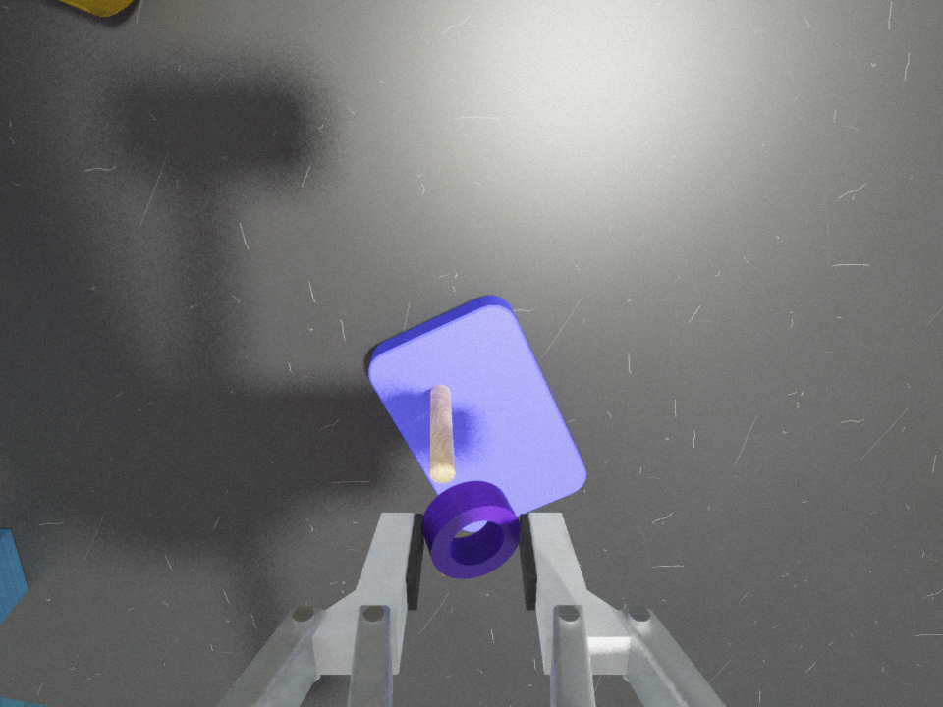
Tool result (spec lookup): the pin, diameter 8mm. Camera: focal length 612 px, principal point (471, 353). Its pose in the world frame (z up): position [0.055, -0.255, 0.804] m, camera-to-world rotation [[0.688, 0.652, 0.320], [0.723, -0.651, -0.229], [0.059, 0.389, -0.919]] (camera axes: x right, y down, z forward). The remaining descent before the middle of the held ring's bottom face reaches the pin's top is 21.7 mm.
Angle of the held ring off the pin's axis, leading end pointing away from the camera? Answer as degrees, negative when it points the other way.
-6
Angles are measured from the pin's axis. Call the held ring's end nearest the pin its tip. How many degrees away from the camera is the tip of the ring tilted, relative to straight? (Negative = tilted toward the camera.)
-6°
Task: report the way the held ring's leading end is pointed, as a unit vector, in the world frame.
[-0.24, -0.12, -0.96]
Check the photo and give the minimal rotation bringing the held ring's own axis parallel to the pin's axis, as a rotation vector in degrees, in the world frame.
[7, -14, 0]
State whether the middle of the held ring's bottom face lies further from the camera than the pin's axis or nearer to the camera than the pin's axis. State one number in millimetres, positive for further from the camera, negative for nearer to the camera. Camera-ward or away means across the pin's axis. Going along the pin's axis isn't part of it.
0.4
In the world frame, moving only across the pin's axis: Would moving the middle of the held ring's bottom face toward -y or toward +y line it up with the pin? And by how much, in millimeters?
-y, 4.3 mm
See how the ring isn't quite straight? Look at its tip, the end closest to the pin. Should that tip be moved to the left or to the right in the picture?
Right
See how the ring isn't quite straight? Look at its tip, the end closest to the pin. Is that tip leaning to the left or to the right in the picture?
Left
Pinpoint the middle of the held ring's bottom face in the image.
(465, 516)
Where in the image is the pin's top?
(442, 473)
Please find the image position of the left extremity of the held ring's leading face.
(421, 527)
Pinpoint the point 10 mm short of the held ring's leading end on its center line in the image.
(476, 541)
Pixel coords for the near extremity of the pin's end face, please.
(441, 462)
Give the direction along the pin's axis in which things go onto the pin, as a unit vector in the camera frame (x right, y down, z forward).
[-0.06, -0.39, 0.92]
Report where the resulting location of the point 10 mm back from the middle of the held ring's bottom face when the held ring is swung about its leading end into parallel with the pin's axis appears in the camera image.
(467, 539)
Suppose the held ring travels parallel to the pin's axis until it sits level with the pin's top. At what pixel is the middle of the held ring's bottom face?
(461, 473)
